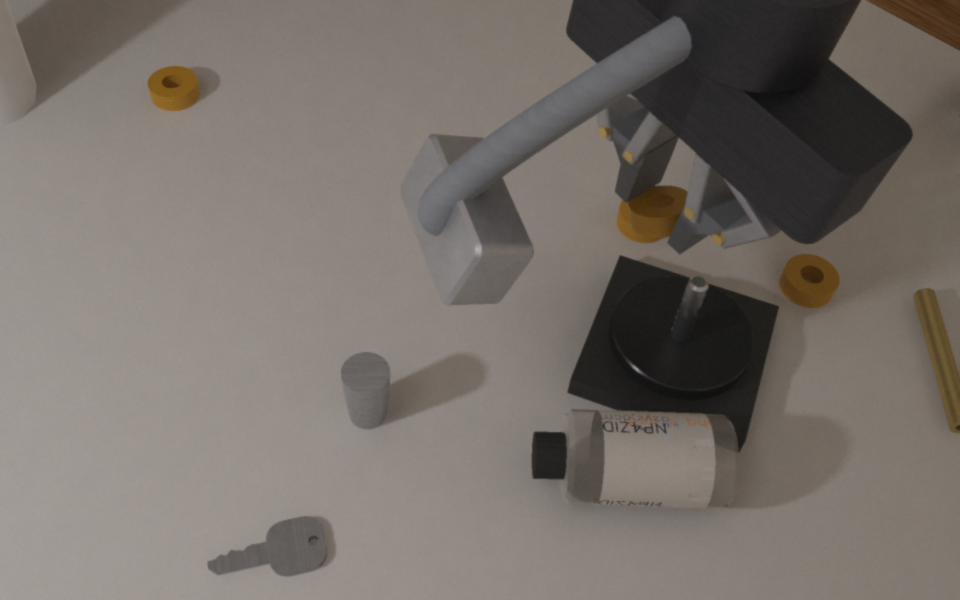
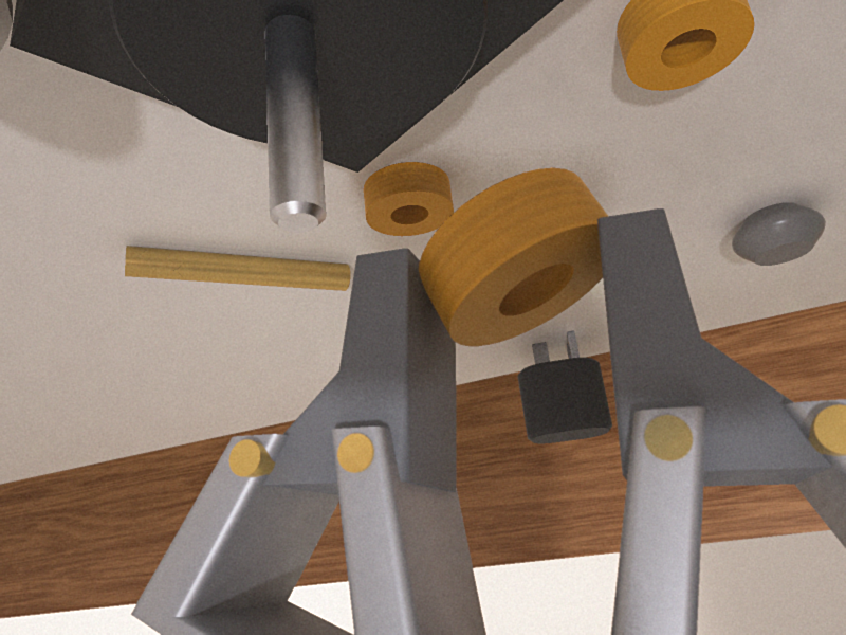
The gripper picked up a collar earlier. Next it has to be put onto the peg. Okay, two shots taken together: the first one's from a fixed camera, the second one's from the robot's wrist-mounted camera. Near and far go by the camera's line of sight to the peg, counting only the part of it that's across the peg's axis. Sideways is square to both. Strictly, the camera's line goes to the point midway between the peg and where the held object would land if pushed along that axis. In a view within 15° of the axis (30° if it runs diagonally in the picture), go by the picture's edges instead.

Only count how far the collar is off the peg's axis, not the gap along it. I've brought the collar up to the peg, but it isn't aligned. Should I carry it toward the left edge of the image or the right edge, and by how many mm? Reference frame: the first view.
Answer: The right edge, 22 mm
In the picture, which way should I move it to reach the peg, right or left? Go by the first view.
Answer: right
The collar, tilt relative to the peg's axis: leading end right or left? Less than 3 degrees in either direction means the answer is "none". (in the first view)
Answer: Right
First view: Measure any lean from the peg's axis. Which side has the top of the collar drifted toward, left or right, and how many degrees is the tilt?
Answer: Left, 17°
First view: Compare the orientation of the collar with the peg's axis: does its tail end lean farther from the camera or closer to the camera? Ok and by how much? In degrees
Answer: Farther, 11 degrees
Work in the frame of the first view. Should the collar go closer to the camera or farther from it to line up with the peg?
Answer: Closer
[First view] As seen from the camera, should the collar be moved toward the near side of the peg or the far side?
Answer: near
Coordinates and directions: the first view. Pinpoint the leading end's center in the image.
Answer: (661, 221)
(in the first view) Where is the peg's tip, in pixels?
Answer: (699, 281)
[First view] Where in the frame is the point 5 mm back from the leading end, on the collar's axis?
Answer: (660, 211)
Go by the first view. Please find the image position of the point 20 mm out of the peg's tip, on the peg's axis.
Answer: (710, 249)
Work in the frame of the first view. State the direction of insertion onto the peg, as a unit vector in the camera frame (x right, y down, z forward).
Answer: [-0.06, 0.62, 0.78]
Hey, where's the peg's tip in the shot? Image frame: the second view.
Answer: (298, 223)
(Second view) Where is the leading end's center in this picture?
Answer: (501, 235)
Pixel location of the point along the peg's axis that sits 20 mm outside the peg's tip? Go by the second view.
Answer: (303, 349)
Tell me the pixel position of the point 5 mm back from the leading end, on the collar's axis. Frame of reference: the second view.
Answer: (518, 262)
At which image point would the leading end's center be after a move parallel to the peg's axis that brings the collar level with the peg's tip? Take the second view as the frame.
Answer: (493, 188)
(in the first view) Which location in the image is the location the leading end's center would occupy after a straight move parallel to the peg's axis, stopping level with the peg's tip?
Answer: (657, 233)
